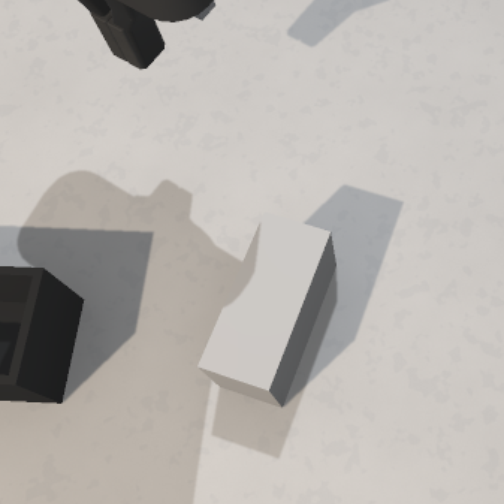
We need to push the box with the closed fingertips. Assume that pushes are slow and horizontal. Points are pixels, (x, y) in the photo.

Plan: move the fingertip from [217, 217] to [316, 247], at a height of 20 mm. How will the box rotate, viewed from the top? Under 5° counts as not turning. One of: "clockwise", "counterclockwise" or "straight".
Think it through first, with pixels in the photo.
In the photo, it goes mostly right.
The center of mass is at [273, 311].
The push's line passes above the center of mass.
Pushing right, above the center of mass, turns it clockwise.
Answer: clockwise
